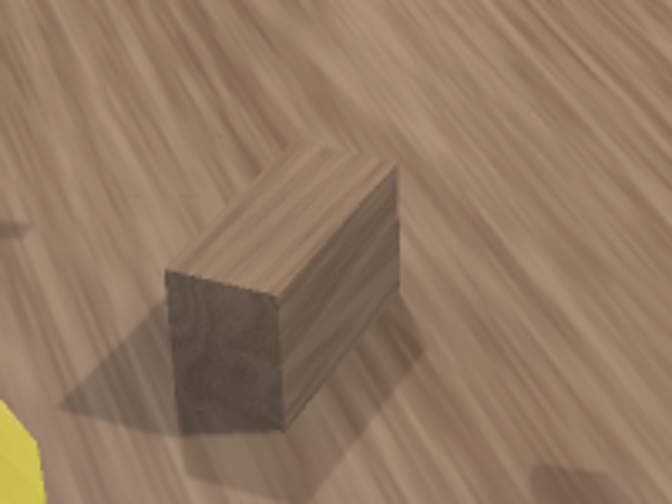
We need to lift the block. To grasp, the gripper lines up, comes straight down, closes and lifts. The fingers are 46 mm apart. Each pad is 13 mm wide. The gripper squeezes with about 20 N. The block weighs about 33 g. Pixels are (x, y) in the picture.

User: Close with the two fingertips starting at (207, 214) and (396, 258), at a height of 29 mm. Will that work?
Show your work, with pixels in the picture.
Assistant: Way in: clear.
The fingers overlap it by 5 mm from their tips.
Width at the pads: 26 mm
Once gripped, the pads press on it head-on.
Weight: about 33 g
Center of mass: (288, 281), 1 mm horizontally from the middle of where it's gripped
The pads can hold that.
Answer: Yes
